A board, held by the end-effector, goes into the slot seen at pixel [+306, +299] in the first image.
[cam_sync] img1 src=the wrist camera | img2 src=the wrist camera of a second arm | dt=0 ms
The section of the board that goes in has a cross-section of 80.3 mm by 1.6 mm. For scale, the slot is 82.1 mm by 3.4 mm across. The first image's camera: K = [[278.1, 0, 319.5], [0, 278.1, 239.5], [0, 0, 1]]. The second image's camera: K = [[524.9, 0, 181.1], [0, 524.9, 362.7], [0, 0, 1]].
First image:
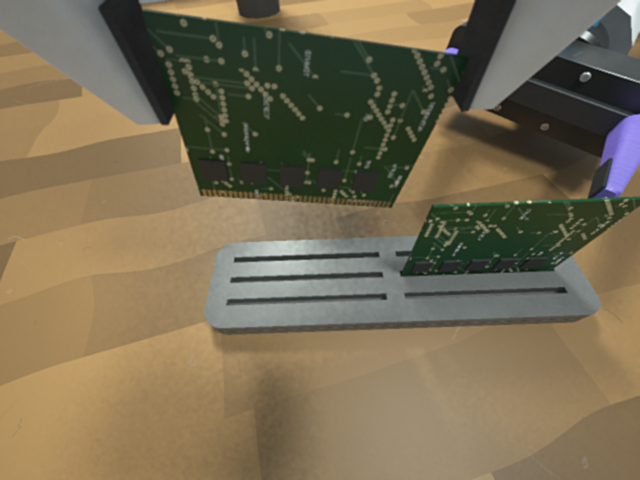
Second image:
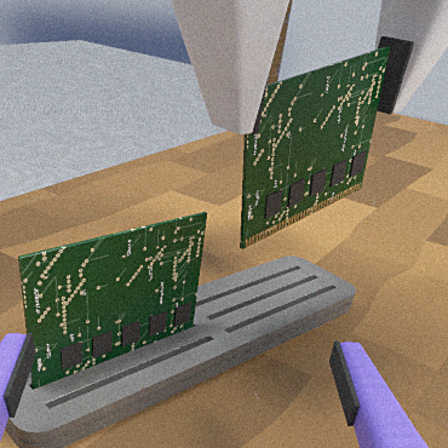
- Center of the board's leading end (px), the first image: (300,201)
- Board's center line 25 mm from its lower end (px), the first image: (305,152)
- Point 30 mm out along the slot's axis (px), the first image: (301,271)
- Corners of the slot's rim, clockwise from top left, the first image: (227,299), (385,293), (386,299), (226,305)
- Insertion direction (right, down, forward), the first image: [0.03, 0.57, 0.82]
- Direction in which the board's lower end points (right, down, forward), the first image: [-0.13, 0.56, 0.82]
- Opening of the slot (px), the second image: (249,284)
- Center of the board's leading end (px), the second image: (305,216)
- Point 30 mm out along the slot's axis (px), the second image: (259,231)
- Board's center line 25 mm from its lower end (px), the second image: (312,161)
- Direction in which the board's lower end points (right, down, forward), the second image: [0.04, 0.73, 0.68]
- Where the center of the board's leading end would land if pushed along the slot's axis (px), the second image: (282,305)
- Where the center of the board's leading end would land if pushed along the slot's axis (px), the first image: (307,258)
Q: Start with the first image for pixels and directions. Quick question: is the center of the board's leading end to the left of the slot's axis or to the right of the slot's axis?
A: Right
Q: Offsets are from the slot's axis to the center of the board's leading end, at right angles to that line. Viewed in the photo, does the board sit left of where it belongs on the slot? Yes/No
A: No
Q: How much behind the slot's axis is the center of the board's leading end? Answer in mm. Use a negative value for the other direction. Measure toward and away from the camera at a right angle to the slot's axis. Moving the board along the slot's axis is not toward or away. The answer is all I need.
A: +24.0
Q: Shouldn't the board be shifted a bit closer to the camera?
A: Yes
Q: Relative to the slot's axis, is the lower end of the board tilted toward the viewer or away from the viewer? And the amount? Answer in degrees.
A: 2 deg away
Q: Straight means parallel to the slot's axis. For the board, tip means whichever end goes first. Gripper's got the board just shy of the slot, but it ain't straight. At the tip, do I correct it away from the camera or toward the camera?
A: Toward
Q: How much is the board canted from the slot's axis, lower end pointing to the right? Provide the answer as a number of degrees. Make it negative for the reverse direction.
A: -9
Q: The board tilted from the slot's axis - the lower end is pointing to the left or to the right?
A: Left
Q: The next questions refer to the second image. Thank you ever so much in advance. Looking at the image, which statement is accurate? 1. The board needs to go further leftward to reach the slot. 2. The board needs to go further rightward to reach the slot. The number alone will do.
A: 1
